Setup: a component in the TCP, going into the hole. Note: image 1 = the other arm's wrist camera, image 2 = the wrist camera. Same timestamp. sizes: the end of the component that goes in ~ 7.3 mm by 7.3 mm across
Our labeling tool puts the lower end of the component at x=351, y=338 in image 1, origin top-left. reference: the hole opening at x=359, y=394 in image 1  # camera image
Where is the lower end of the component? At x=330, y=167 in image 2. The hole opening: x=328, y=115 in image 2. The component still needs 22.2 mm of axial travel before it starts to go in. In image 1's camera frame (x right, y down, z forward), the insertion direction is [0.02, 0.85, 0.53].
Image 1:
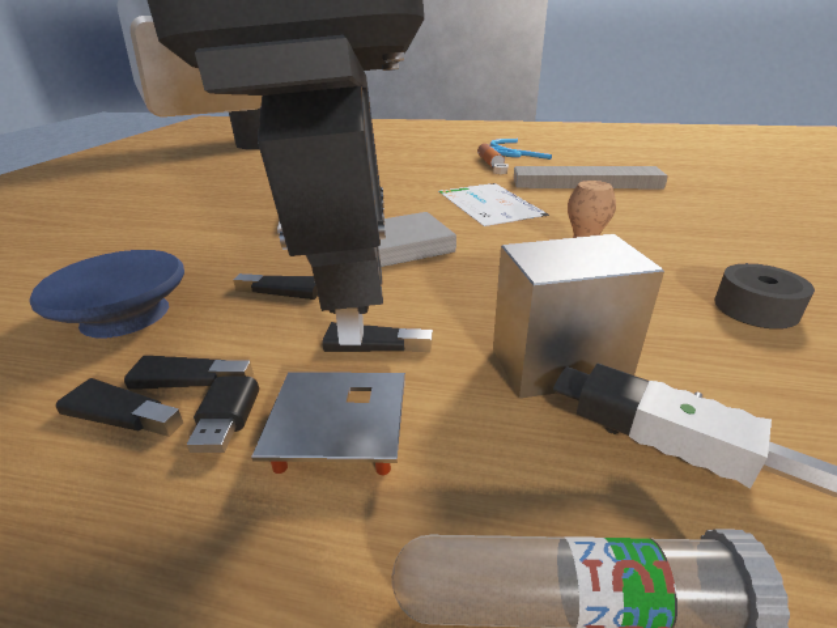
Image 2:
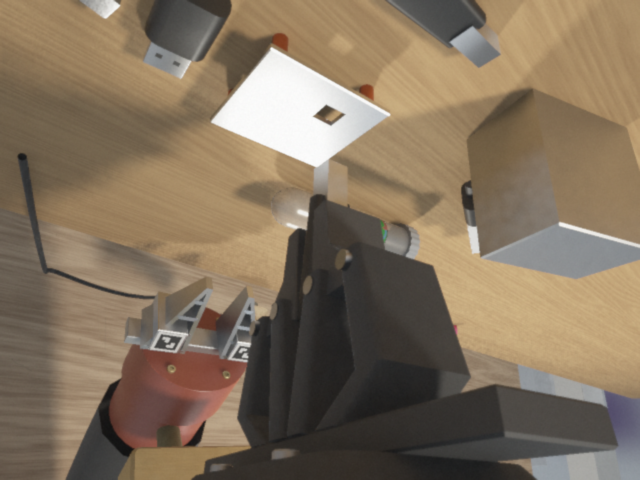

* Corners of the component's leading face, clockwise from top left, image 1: x=343, y=332, x=363, y=332, x=360, y=345, x=339, y=344
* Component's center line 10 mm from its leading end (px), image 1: x=349, y=314
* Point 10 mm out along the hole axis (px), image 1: x=356, y=373
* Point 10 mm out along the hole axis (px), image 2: x=327, y=140
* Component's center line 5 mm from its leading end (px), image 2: x=330, y=181
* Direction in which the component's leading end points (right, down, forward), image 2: [0.02, -0.93, 0.38]
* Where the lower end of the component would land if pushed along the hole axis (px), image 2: x=332, y=109
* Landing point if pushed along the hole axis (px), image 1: x=357, y=388
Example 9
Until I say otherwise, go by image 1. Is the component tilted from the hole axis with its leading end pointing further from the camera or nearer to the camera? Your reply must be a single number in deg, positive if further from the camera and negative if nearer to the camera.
1
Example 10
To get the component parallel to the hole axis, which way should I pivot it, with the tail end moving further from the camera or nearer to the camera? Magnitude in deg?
1 degree further
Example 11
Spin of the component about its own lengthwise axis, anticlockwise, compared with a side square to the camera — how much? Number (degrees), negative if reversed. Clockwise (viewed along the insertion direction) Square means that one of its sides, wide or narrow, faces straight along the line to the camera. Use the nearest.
-12
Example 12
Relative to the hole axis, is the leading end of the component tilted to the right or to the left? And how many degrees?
1 degree left
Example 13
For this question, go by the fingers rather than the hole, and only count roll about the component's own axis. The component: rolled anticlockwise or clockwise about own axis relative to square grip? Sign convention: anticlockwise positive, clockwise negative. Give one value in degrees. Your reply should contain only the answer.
-7
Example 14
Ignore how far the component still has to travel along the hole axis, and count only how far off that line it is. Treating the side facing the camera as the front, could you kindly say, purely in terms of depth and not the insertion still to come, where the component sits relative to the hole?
Behind it
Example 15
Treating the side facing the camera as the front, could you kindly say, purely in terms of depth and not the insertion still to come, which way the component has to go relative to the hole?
Toward the front
